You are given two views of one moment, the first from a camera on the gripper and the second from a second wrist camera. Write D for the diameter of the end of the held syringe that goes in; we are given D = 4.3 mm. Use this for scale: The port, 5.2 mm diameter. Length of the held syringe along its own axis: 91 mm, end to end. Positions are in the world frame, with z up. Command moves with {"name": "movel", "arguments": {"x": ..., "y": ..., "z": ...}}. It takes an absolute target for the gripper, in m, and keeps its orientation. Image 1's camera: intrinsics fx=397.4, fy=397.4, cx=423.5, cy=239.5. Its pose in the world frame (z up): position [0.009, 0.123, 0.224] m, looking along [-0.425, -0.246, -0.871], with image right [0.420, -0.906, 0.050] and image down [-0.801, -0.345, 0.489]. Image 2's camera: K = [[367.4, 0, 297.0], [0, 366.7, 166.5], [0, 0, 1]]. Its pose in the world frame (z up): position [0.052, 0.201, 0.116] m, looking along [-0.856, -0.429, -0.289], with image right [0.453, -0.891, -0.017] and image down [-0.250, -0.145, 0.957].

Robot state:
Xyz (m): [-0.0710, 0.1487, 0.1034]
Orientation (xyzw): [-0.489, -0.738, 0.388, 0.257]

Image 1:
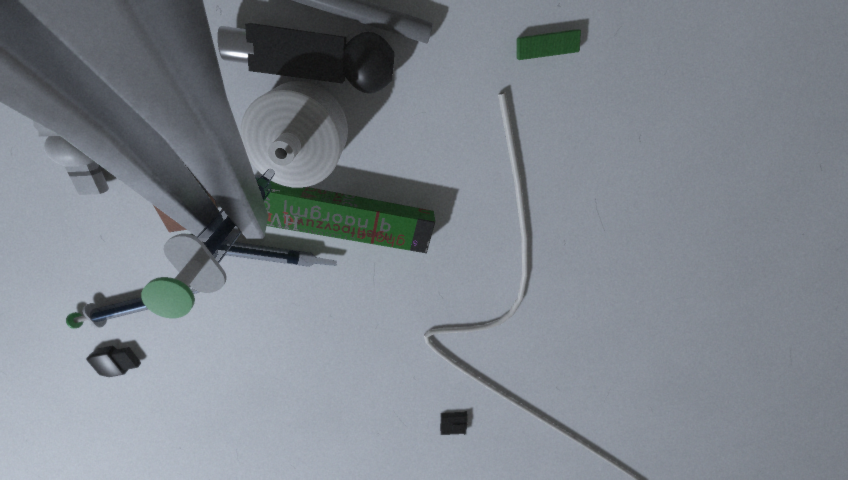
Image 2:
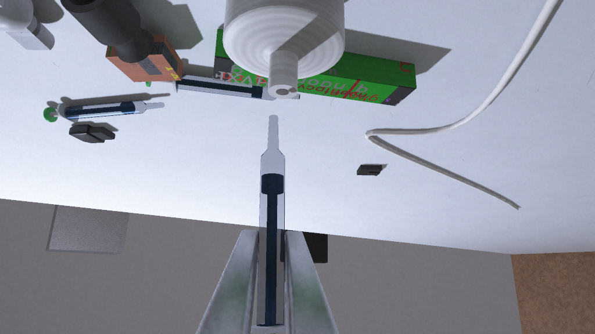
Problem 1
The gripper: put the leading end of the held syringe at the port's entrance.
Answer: {"name": "movel", "arguments": {"x": -0.0642, "y": 0.1482, "z": 0.0958}}

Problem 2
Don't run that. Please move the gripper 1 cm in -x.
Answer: {"name": "movel", "arguments": {"x": -0.0810, "y": 0.1487, "z": 0.1034}}
